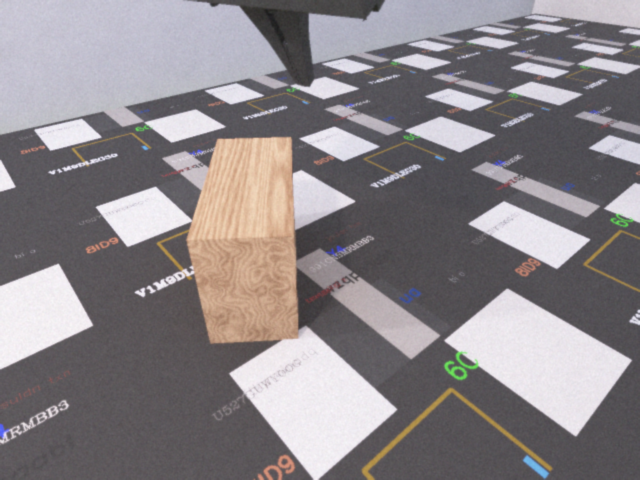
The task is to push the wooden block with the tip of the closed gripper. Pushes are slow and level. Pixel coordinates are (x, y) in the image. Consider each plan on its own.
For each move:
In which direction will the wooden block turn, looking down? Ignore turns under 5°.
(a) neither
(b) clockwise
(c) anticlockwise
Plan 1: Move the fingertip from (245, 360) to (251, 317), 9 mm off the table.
a
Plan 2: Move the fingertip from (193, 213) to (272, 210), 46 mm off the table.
b
